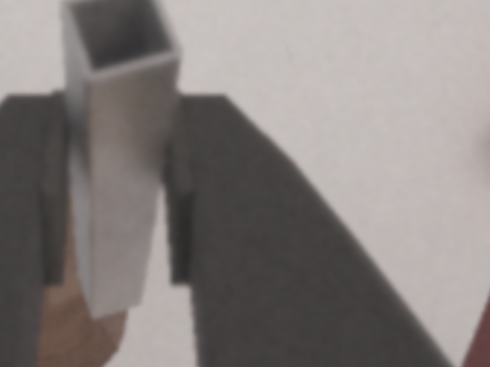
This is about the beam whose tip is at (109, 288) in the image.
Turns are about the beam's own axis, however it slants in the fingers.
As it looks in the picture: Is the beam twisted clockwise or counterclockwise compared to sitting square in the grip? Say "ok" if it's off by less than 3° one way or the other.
counterclockwise
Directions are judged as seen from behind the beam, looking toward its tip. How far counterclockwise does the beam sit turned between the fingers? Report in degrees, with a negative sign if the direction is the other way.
18
